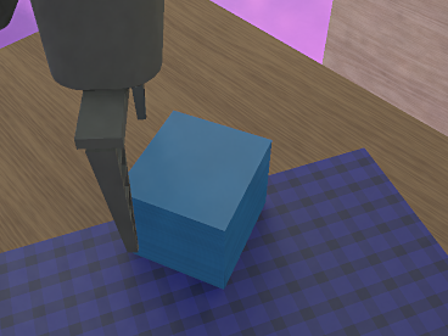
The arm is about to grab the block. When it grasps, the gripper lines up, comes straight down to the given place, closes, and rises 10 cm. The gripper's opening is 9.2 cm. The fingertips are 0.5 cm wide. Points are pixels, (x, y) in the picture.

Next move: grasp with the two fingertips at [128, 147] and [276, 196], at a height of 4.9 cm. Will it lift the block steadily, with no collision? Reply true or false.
true
